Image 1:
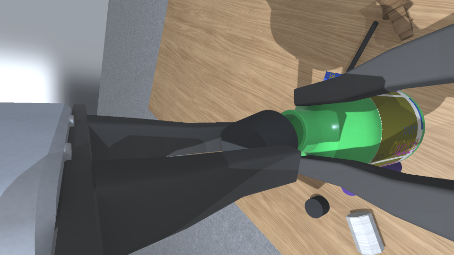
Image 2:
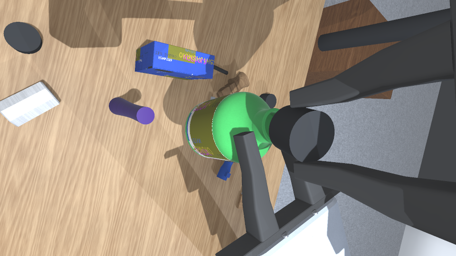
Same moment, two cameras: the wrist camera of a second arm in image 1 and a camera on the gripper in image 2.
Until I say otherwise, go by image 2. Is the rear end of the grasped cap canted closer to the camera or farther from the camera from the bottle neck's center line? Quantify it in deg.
12 deg closer
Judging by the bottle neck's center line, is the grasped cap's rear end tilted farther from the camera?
no
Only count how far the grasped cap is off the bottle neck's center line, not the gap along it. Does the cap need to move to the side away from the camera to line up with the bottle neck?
Yes
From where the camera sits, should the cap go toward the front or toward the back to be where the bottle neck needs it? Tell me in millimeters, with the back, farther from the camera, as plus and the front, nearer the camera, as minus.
+1.7 mm
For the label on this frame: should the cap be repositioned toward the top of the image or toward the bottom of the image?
Top
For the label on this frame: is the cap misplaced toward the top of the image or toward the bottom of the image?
Bottom
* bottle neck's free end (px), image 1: [289, 131]
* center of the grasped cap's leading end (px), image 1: [272, 137]
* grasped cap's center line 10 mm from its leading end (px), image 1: [261, 143]
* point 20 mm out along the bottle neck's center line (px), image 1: [261, 133]
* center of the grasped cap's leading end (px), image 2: [289, 128]
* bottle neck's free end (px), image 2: [276, 125]
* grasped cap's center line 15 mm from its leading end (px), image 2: [303, 133]
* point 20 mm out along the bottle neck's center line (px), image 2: [298, 124]
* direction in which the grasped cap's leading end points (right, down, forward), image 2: [-0.33, -0.23, 0.92]
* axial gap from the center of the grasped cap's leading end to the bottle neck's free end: 14.0 mm
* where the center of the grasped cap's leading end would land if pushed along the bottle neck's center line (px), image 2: [274, 128]
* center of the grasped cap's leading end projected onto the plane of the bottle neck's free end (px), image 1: [291, 135]
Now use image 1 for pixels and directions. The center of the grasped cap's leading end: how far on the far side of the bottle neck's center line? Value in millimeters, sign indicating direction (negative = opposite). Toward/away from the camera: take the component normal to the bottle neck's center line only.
-1.3
